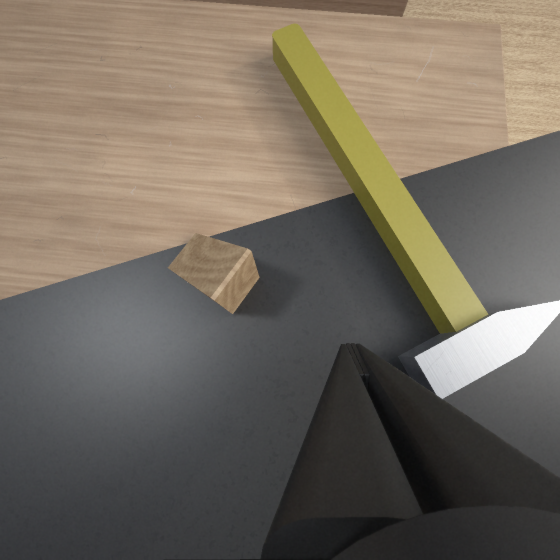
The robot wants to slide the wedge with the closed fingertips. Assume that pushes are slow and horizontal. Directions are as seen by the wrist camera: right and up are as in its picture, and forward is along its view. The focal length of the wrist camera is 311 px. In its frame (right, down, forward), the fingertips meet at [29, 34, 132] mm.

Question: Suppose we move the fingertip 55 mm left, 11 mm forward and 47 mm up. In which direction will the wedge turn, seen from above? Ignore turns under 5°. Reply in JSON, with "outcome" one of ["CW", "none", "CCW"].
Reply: {"outcome": "CCW"}

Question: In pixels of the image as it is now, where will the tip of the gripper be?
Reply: [223, 251]

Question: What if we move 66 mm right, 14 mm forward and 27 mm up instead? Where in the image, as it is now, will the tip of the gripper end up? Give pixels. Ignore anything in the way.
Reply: [482, 294]

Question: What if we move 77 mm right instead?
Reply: [529, 359]

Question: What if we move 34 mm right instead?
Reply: [428, 359]

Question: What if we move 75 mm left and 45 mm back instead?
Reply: [118, 401]

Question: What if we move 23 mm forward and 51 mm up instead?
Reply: [339, 246]

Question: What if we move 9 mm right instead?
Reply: [369, 359]

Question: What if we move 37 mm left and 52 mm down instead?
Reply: [262, 481]
